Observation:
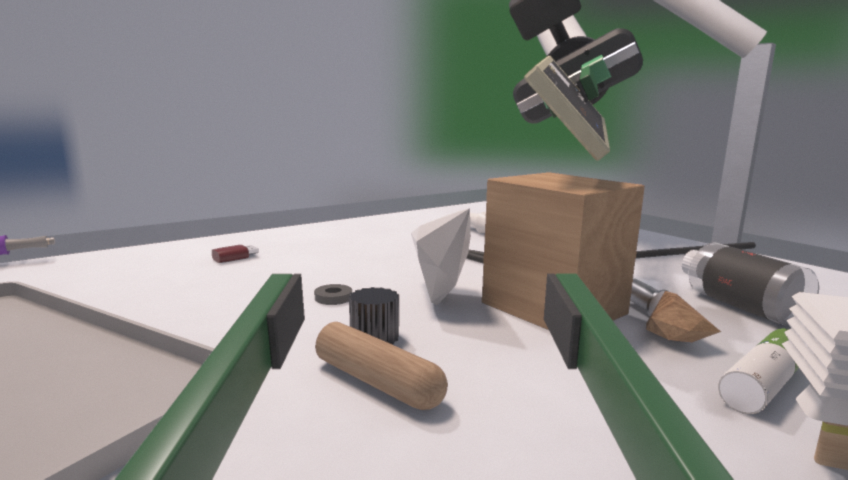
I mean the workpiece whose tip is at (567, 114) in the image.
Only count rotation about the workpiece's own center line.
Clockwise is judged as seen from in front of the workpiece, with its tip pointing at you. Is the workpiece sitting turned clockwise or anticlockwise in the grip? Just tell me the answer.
Anticlockwise
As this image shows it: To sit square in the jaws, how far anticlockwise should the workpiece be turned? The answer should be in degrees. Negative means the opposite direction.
-15
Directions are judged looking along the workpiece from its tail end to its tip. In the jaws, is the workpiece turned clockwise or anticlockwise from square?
Clockwise
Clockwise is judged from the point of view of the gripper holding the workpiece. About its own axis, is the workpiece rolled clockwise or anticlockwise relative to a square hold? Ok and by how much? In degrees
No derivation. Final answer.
Clockwise, 15 degrees
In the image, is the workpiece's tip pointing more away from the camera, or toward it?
Toward
